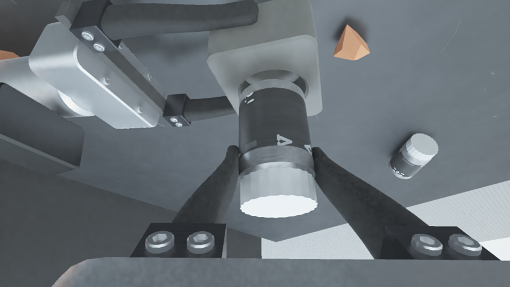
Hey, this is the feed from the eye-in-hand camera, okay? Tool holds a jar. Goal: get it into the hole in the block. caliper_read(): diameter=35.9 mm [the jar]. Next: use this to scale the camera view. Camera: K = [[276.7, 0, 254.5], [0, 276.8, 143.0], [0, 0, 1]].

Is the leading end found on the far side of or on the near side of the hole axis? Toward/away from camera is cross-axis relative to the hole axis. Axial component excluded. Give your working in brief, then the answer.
Leading end at (271, 98), hole at (273, 93)
Gap along the axis ≈ 6.6 mm
Pushed straight in, it lands at (270, 89)
Its miss has a component of 4.6 px to the near side
Scale that way ≈ 1.06 px/mm
Offset = 4.6 / 1.06 = 4.3 mm
=> near side
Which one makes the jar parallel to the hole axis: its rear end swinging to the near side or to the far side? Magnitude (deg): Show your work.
Leading end at (271, 98)
50 mm back along its center line: (277, 184)
If it were straight, that would be at (275, 186)
The difference has a component of 1.9 px to the near side
At about 0.64 px/mm, that's 1.9 / 0.64 = 3.0 mm
Its rear end leans asin(3.0 / 50) = 3° that way, so its leading end points to the far side
=> 3° to the far side
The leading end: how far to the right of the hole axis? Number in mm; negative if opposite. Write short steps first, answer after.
Leading end at (271, 98), hole at (273, 93)
Gap along the axis ≈ 6.6 mm
Pushed straight in, it lands at (270, 89)
Its miss has a component of 2.1 px left
Scale that way ≈ 1.76 px/mm
Offset = 2.1 / 1.76 = 1.2 mm
=> -1.2
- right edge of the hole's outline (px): (306, 91)
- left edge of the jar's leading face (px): (242, 100)
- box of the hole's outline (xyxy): [240, 71, 306, 111]
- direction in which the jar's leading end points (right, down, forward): [-0.02, -0.87, 0.49]
